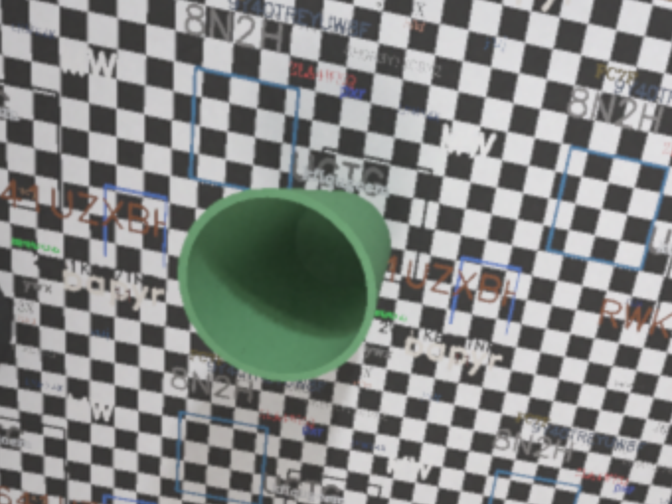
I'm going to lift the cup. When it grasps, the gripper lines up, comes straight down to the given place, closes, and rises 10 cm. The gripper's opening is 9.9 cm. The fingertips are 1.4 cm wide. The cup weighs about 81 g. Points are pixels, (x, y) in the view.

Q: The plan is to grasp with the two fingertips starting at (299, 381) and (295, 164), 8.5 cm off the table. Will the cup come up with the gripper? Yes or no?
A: Yes
